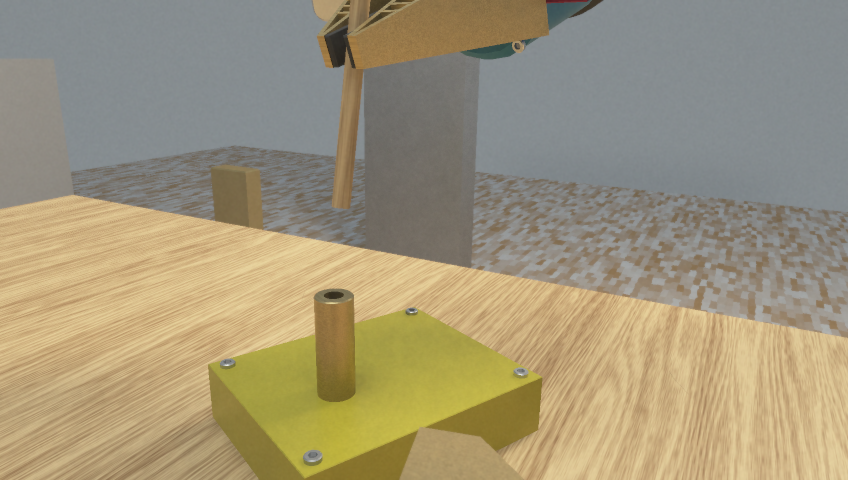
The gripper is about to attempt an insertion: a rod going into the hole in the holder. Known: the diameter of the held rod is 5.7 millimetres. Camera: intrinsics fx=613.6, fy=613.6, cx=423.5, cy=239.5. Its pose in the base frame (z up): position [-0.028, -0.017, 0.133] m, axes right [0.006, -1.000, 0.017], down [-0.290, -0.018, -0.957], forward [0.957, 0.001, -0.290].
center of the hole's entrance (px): (333, 295)
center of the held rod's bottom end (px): (340, 207)
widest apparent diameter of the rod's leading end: 19 px
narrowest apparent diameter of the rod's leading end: 2 px
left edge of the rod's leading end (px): (331, 206)
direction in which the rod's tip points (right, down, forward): [-0.12, 0.98, 0.17]
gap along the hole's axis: 29.9 mm
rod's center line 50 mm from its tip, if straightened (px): (336, 34)
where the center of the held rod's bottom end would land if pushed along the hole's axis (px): (342, 298)
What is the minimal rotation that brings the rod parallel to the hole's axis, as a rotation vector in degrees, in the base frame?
[-6, -7, 0]
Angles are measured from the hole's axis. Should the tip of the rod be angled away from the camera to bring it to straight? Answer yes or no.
yes
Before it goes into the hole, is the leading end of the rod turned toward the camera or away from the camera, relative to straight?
toward
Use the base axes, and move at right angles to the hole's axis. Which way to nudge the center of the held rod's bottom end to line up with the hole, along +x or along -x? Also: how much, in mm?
+x, 2.6 mm
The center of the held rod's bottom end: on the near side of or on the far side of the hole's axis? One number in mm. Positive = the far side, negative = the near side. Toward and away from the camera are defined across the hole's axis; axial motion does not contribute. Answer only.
-3.0
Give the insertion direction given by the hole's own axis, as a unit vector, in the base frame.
[0.00, 0.00, -1.00]
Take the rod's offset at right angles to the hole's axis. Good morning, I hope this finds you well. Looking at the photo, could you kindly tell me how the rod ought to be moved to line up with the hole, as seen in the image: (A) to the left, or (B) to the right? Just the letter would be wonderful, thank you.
A
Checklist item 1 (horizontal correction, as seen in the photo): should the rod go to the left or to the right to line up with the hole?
Left
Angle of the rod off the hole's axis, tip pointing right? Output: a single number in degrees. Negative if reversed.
-7
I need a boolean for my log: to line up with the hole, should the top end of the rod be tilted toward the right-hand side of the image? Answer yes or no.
no
